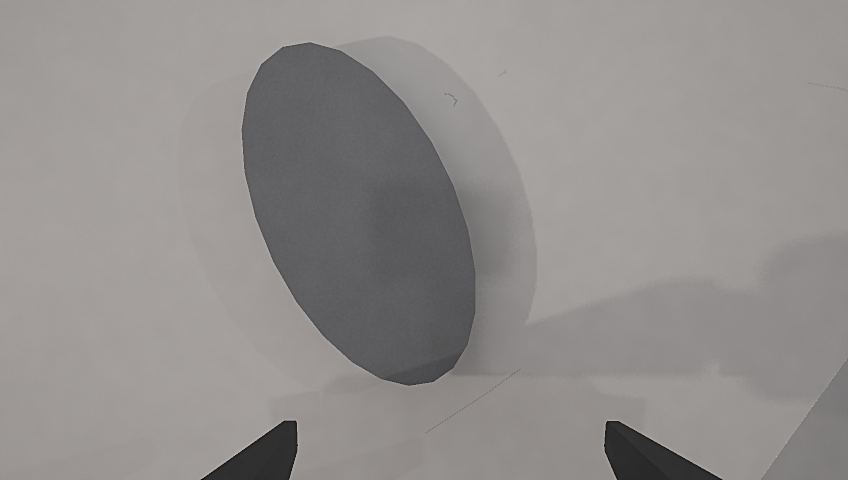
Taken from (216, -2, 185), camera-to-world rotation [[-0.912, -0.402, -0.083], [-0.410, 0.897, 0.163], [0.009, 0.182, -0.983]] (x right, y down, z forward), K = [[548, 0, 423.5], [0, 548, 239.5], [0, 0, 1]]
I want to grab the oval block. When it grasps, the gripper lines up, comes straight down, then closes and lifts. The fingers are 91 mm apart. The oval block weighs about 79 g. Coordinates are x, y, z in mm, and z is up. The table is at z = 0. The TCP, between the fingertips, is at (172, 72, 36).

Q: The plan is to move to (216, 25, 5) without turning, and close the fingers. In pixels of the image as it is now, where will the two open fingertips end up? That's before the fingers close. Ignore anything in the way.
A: (247, 216) and (523, 217)

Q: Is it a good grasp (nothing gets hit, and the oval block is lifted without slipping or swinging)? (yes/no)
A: yes

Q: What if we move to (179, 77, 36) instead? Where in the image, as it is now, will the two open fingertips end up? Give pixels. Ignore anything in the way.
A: (271, 440) and (578, 440)
